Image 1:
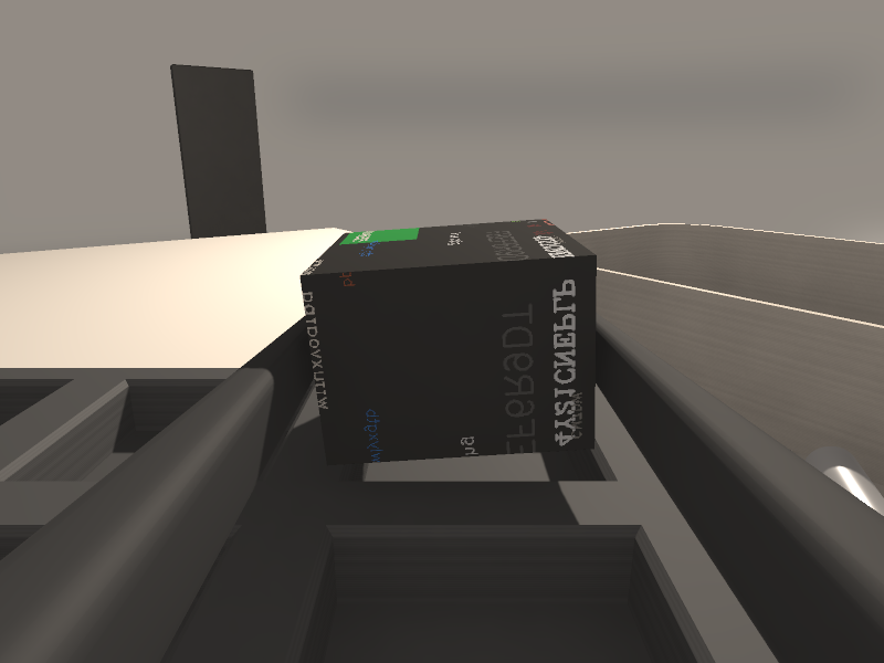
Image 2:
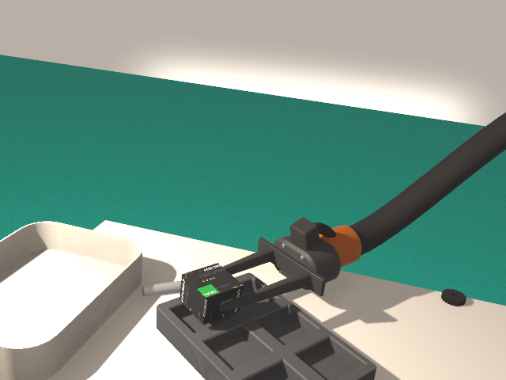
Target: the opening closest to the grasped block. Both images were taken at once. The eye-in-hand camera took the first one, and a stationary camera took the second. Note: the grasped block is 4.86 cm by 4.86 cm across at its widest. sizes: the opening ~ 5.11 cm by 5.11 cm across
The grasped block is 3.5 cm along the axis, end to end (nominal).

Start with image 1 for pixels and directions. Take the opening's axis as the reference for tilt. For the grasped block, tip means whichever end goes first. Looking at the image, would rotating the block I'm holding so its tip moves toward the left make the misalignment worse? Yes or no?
No
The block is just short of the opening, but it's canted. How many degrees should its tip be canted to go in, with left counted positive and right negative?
+4°
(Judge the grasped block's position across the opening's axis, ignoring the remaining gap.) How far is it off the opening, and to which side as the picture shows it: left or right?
3.4 mm to the left
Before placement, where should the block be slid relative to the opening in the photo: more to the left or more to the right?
It should be slid more to the right.
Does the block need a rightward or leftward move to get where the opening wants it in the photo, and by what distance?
Rightward, 3.4 mm
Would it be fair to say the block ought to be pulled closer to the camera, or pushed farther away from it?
pushed
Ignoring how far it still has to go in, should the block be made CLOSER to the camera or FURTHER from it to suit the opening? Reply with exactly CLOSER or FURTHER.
FURTHER
